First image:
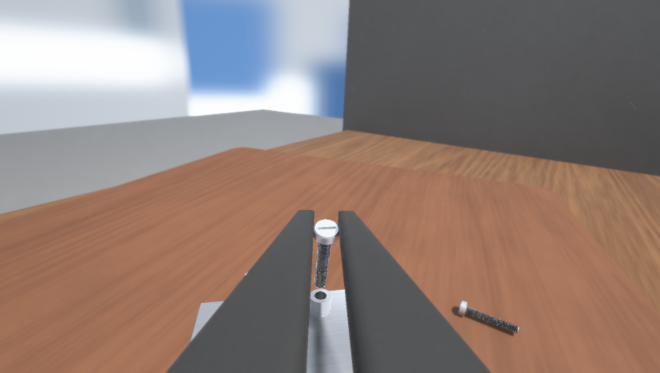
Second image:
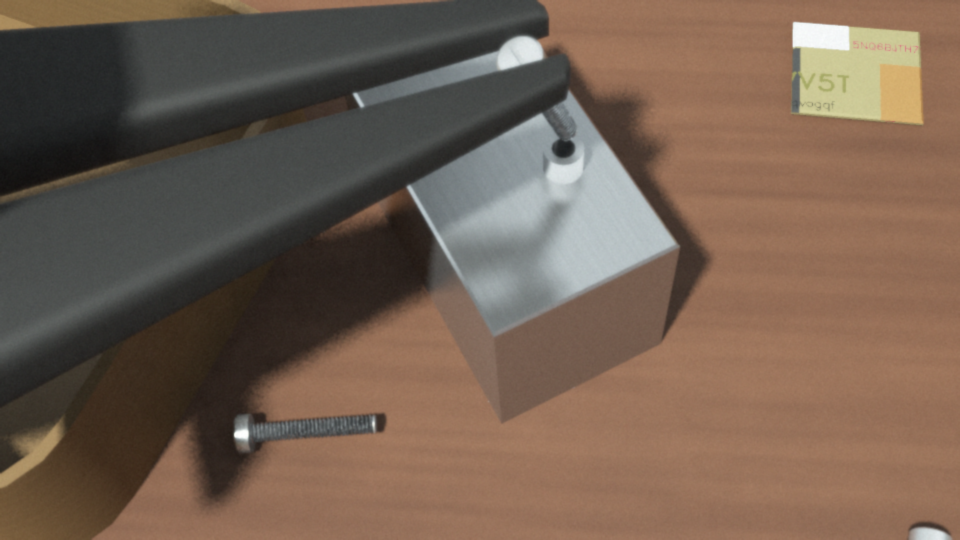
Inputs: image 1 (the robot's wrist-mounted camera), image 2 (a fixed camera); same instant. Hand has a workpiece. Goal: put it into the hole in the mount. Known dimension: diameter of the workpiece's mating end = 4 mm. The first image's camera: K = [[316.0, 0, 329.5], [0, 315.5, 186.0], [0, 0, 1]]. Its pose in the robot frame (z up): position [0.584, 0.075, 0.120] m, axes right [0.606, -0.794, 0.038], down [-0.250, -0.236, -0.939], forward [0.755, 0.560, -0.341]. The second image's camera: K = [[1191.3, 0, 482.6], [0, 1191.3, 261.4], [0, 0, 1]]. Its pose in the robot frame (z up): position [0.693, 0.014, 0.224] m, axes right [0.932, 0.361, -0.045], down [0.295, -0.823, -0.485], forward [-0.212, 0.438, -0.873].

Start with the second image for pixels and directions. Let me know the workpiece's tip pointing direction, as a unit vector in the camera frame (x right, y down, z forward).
[0.34, 0.32, 0.88]
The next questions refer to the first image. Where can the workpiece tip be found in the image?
(319, 283)
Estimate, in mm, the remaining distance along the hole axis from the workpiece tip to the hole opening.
4.4 mm
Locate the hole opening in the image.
(320, 295)
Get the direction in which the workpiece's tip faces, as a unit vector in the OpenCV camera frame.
[-0.09, 0.77, 0.63]
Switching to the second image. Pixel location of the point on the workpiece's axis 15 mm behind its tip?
(542, 92)
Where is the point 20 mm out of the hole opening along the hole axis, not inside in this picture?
(565, 78)
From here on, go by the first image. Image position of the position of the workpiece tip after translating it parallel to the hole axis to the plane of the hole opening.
(319, 294)
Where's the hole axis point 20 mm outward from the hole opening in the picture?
(322, 244)
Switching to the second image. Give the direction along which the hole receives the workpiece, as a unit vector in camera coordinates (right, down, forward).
[0.05, 0.48, 0.87]
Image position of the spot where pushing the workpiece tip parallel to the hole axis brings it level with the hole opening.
(566, 145)
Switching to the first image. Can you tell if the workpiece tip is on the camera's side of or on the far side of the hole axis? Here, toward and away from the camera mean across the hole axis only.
Far side
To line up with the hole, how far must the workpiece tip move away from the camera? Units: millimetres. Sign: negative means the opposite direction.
-0.7
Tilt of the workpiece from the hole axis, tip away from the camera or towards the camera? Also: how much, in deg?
19 degrees away
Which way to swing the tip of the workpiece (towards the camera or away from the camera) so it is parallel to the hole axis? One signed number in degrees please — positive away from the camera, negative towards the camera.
-19
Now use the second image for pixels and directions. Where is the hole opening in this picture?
(563, 148)
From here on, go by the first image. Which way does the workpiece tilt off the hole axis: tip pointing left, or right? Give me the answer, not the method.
Left
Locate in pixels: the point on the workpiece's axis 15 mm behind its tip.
(323, 255)
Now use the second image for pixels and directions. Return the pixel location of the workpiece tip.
(567, 130)
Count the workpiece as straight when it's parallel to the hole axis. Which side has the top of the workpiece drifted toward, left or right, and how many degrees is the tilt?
Left, 17°
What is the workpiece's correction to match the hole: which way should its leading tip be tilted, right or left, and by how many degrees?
Left, 17 degrees
